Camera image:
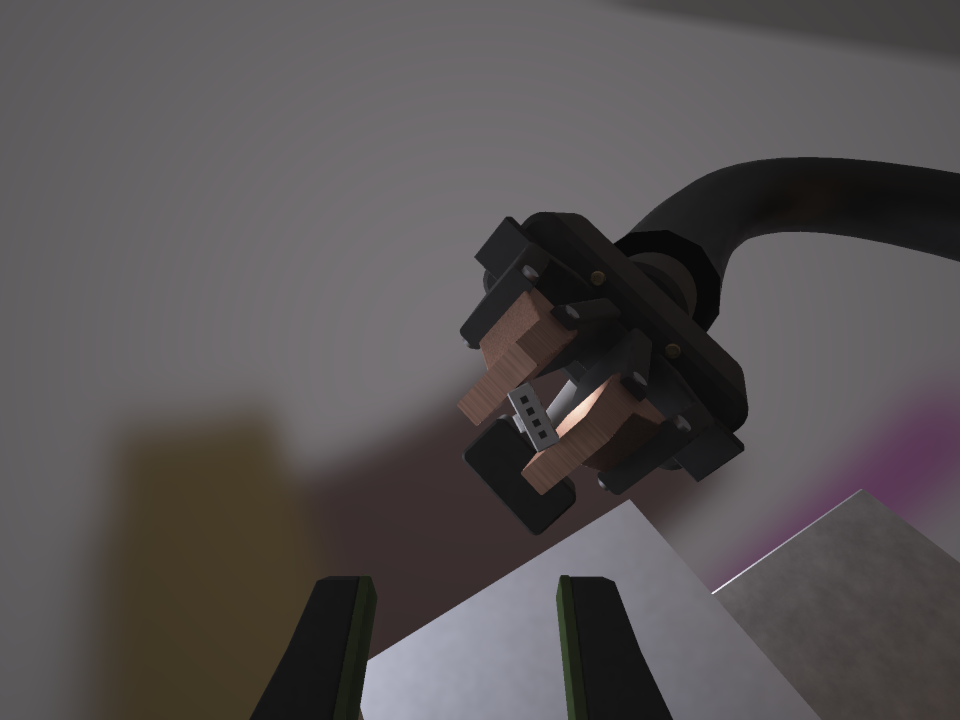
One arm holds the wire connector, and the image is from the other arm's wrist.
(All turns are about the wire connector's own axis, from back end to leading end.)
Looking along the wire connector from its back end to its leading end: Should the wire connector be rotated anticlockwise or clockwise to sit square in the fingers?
Clockwise
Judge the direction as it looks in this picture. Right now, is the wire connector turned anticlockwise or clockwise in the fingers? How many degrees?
16° clockwise
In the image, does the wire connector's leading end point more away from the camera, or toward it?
Toward
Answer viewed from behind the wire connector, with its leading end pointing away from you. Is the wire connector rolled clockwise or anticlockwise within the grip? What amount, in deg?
16° anticlockwise
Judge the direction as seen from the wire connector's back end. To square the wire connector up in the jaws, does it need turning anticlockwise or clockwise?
Clockwise
